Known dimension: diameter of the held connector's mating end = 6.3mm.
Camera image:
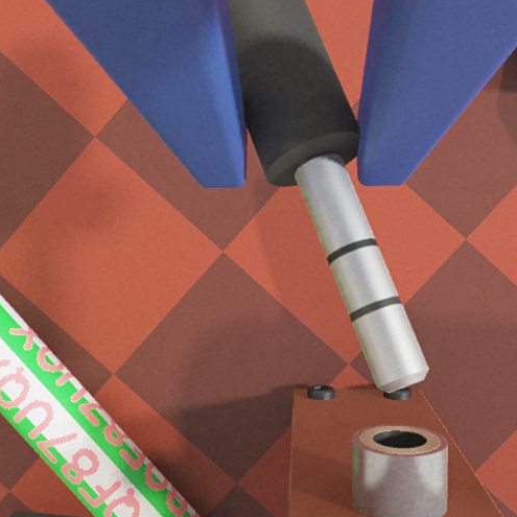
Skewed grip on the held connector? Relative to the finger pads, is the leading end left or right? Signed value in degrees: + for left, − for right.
-20
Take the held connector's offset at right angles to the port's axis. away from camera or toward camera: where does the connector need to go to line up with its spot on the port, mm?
away from camera, 4.5 mm
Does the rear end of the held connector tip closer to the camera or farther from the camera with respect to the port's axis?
Farther
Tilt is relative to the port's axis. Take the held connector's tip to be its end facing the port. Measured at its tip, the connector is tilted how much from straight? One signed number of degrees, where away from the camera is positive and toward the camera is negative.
-16°
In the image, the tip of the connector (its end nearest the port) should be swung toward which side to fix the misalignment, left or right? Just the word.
left
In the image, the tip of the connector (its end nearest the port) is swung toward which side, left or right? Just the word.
right
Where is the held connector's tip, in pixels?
(405, 386)
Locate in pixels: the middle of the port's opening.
(399, 439)
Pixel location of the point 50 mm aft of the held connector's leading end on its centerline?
(263, 31)
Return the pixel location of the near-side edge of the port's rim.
(399, 448)
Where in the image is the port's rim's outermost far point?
(399, 430)
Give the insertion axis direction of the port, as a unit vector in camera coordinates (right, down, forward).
[0.01, 1.00, 0.10]
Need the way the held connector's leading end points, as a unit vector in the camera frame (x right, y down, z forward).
[0.33, 0.91, -0.24]
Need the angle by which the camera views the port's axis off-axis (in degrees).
71°
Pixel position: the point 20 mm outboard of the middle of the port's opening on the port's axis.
(400, 278)
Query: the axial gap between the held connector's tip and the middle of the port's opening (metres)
0.0080 m
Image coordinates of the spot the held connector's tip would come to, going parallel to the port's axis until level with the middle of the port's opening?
(405, 452)
